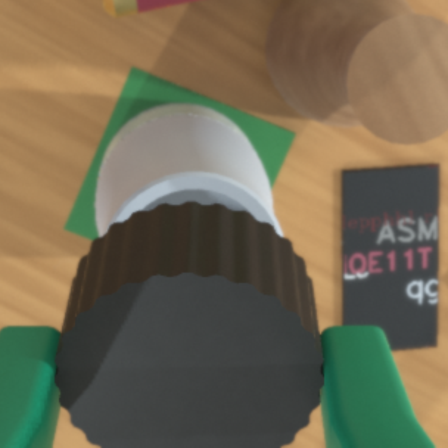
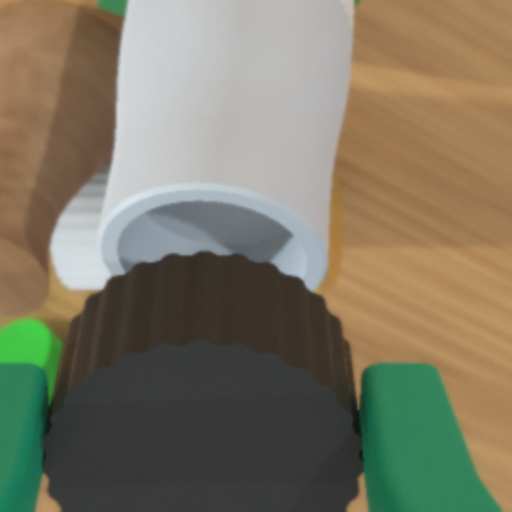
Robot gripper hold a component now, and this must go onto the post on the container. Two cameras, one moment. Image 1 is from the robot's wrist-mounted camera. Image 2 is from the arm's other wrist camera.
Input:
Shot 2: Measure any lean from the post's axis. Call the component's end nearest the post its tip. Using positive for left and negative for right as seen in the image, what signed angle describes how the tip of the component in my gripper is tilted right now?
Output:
3°
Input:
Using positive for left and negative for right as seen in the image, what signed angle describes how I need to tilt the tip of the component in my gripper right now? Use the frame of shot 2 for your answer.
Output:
-3°
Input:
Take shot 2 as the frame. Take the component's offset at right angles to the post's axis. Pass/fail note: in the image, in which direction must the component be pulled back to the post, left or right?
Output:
Left
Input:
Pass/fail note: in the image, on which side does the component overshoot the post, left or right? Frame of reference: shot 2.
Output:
Right
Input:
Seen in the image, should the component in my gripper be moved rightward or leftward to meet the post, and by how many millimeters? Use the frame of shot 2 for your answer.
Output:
Leftward, 1.1 mm
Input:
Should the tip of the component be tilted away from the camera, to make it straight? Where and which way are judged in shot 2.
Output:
No
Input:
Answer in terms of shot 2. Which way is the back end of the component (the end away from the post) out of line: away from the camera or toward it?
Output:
Toward it
